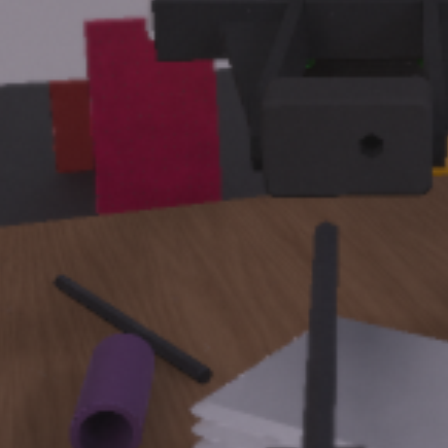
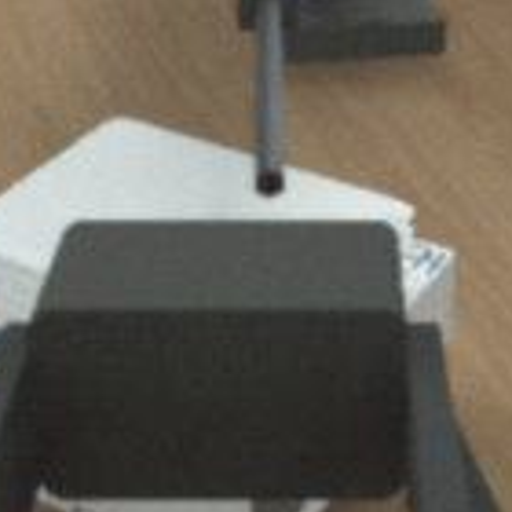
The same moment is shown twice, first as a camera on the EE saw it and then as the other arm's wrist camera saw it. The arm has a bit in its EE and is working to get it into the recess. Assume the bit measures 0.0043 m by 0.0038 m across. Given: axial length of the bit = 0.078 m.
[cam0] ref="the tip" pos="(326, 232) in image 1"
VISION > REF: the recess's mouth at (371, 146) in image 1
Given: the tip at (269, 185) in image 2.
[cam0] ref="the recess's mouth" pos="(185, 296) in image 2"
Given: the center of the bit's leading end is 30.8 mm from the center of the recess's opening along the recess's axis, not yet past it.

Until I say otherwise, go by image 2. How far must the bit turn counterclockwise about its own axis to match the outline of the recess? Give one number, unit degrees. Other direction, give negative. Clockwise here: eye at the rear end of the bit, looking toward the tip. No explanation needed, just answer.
0
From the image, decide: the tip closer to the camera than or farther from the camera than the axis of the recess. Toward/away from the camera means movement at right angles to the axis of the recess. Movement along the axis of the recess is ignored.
Farther
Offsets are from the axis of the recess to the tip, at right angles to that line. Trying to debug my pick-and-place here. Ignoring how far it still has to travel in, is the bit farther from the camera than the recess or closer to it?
Farther
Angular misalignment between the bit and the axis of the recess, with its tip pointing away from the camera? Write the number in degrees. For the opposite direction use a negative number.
-1
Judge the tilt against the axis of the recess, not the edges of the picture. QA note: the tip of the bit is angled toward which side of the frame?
Right
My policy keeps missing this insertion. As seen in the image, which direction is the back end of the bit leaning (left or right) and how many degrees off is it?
Left, 3 degrees
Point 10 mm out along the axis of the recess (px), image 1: (370, 164)
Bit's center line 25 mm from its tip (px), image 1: (323, 303)
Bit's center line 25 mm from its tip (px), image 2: (268, 101)
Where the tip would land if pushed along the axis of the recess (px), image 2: (254, 334)
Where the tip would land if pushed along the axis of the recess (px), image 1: (336, 167)
